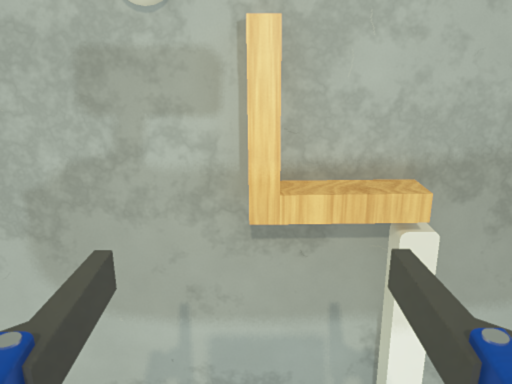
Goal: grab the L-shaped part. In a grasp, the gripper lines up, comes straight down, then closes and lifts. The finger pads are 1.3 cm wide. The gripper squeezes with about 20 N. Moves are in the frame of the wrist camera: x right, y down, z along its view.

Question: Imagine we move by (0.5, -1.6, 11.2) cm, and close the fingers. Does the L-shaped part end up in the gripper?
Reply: No.

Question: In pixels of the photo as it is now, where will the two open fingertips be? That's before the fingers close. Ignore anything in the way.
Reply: (191, 203) and (335, 202)

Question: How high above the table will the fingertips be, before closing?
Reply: 0.8 cm

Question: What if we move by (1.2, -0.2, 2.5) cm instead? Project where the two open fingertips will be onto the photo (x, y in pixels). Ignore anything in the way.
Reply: (173, 251) and (401, 250)

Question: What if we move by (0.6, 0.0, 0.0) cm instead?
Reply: (136, 270) and (410, 268)

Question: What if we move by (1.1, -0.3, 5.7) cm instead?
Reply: (185, 237) and (373, 236)

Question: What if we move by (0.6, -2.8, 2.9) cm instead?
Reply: (159, 175) and (382, 174)

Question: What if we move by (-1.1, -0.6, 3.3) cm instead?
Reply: (113, 237) and (330, 236)

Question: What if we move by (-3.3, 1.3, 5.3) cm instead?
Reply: (76, 278) and (269, 277)

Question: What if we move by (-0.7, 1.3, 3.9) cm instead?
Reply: (128, 284) and (338, 283)
